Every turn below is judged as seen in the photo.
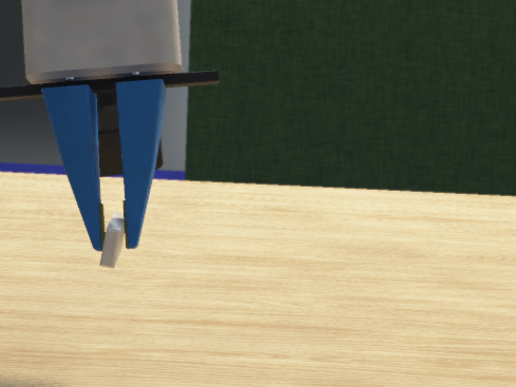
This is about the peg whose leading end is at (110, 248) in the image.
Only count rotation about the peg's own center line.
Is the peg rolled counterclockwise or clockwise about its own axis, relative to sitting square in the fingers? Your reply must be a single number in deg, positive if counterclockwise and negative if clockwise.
-16
